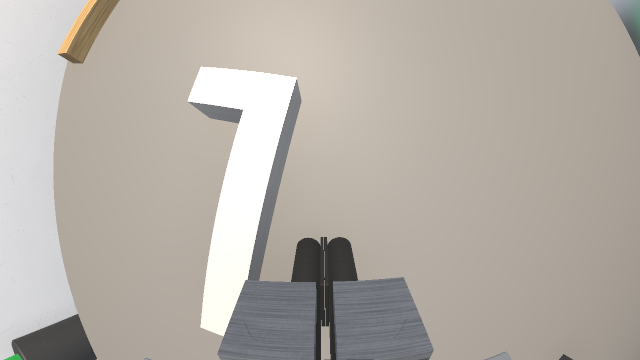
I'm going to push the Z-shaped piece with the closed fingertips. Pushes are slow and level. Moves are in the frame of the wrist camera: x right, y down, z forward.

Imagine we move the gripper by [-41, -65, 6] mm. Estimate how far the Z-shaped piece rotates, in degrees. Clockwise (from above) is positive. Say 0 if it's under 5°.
-22
